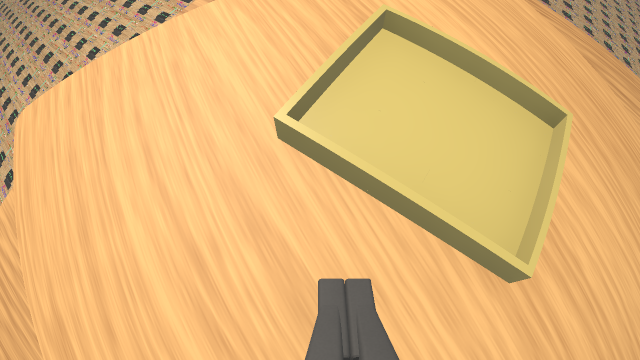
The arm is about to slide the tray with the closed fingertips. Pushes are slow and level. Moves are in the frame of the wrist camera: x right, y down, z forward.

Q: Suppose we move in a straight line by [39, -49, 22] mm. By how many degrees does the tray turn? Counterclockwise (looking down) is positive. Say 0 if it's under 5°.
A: 0
